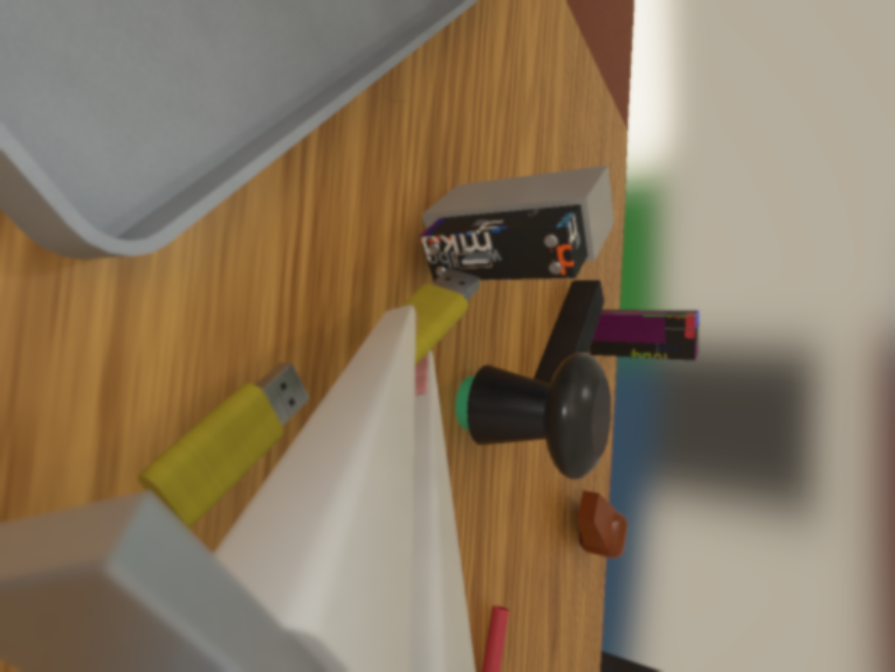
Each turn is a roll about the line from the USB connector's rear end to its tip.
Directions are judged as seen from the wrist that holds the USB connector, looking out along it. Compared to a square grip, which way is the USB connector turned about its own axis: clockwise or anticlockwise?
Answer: clockwise
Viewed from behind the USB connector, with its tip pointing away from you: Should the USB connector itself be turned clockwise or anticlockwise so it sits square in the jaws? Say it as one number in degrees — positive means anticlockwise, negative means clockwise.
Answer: 15.2
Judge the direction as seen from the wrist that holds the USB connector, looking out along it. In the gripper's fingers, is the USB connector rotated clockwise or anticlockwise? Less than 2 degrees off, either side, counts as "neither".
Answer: clockwise
